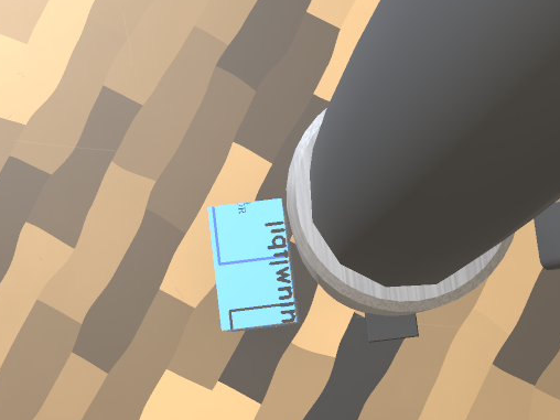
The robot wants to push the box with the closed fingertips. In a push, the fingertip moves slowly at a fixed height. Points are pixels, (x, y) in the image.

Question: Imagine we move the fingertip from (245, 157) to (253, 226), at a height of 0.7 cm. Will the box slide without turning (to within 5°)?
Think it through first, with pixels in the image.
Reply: In the image, it goes mostly down.
The center of mass is at (256, 268). Projected to the push's height, it's at (259, 272).
The push's line passes through the center of mass.
Pushing down, through the center of mass, slides it with almost no turn.
Answer: Yes
